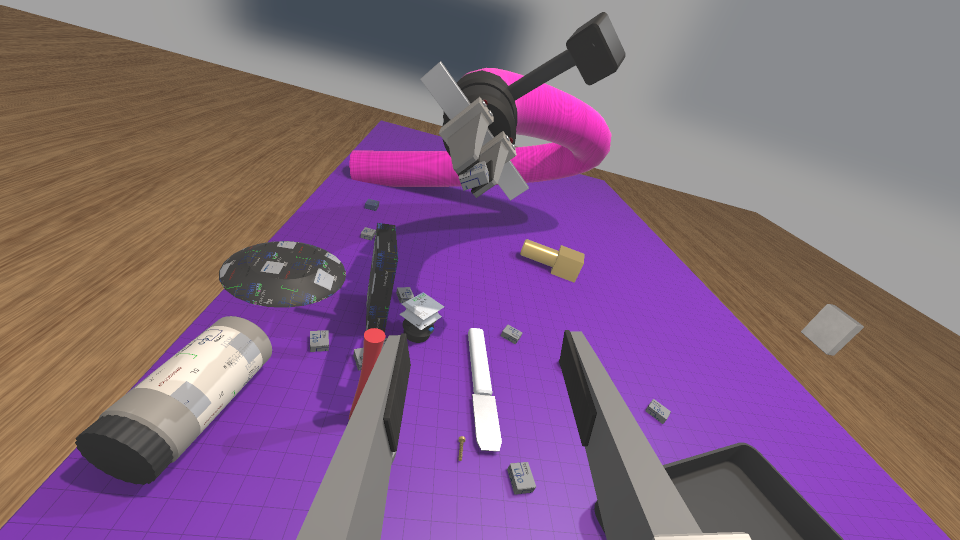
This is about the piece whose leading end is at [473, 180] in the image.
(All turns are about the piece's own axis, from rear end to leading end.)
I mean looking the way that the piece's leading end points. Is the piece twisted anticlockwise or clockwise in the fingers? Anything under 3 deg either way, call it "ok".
Anticlockwise
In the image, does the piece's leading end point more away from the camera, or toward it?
Toward
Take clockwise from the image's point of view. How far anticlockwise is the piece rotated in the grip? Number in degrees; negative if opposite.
-18
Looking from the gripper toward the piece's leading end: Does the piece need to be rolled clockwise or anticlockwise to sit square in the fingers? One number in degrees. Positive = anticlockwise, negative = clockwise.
-18
